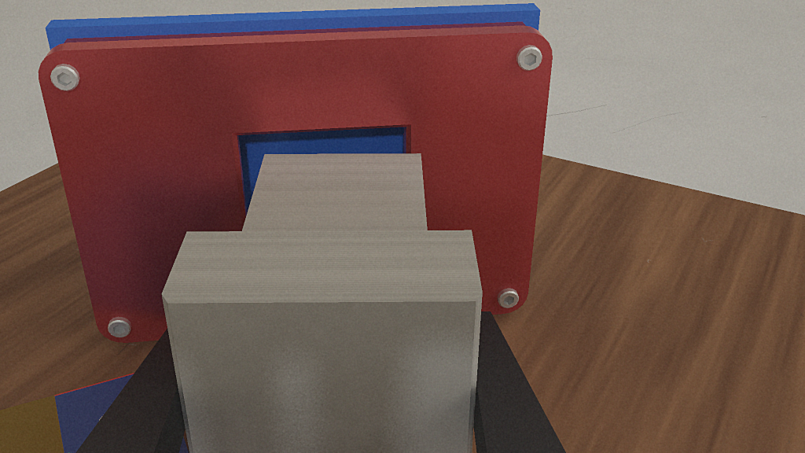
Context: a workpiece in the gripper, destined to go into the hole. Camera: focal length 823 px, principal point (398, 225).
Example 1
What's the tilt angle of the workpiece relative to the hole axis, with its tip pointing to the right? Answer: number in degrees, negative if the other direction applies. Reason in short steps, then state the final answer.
Tip at (345, 218)
50 mm back along its center line: (333, 356)
If it were straight, that would be at (365, 357)
The difference has a component of 31.1 px to the left
At about 5.5 px/mm, that's 31.1 / 5.5 = 5.7 mm
Its back end leans asin(5.7 / 50) = 7° that way, so its tip points to the right
Answer: 7
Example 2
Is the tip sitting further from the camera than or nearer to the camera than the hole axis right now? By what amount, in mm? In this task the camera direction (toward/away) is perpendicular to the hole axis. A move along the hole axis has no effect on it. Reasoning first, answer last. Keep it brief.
Tip at (345, 218), hole at (326, 206)
Gap along the axis ≈ 2.2 mm
Pushed straight in, it lands at (344, 214)
Its miss has a component of 9.8 px further from the camera
Scale that way ≈ 3.68 px/mm
Offset = 9.8 / 3.68 = 2.7 mm
Answer: Further, 2.7 mm
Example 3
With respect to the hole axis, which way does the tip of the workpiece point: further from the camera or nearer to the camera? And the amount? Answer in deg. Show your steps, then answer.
Tip at (345, 218)
50 mm back along its center line: (333, 356)
If it were straight, that would be at (365, 357)
The difference has a component of 4.0 px nearer to the camera
At about 4.24 px/mm, that's 4.0 / 4.24 = 0.9 mm
Its back end leans asin(0.9 / 50) = 1° that way, so its tip points further from the camera
Answer: Further, 1°
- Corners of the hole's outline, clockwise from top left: (236, 137), (406, 128), (405, 267), (252, 278)
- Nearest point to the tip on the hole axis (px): (326, 211)
